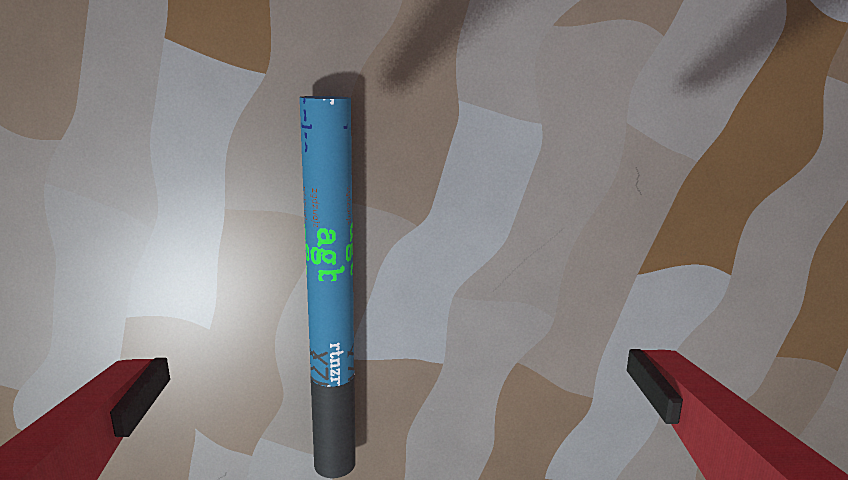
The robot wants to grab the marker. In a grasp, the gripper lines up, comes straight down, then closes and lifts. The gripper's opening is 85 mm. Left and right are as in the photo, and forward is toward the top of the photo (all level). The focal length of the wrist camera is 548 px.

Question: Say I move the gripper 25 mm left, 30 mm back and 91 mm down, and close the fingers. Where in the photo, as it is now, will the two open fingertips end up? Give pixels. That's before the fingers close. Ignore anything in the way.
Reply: (211, 307) and (449, 304)

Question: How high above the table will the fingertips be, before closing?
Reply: 7 mm

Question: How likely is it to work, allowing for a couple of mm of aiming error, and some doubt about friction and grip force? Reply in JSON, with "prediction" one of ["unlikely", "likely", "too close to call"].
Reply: {"prediction": "likely"}

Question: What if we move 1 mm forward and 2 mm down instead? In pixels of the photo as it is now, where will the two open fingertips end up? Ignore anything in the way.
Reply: (173, 357) and (623, 349)

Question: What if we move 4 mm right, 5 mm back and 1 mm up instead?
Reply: (193, 394) and (648, 384)

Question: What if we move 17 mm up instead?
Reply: (126, 424) and (667, 412)

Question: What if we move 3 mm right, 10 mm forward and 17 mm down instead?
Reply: (210, 280) and (615, 275)

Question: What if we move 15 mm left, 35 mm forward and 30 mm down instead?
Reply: (128, 150) and (523, 149)

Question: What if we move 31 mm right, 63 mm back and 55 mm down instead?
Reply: (366, 449) and (632, 442)
